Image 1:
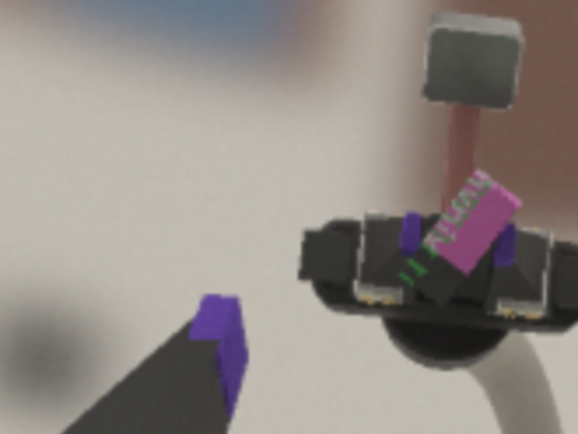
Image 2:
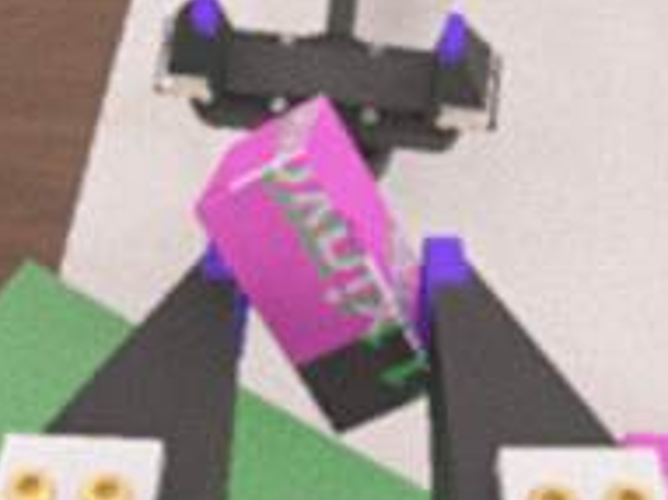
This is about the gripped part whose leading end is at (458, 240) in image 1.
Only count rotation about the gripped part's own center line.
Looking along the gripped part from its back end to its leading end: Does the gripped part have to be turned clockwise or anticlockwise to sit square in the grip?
Clockwise

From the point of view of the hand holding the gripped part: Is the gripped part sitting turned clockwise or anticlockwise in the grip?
Anticlockwise

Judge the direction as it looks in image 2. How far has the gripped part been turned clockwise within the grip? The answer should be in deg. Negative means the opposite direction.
-30

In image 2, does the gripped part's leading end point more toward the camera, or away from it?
Away

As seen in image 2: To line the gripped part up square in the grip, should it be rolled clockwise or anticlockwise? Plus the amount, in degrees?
30 deg clockwise
